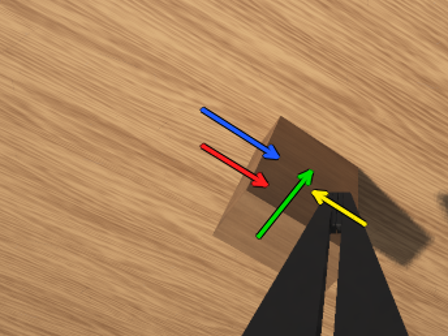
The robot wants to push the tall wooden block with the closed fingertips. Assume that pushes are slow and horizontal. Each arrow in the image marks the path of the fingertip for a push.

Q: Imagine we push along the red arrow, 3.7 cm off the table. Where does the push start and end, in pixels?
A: From [202, 146] to [265, 184]

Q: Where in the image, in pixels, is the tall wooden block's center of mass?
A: [298, 195]

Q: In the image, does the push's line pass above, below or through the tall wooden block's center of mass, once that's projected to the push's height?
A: Below it

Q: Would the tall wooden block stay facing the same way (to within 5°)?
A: No
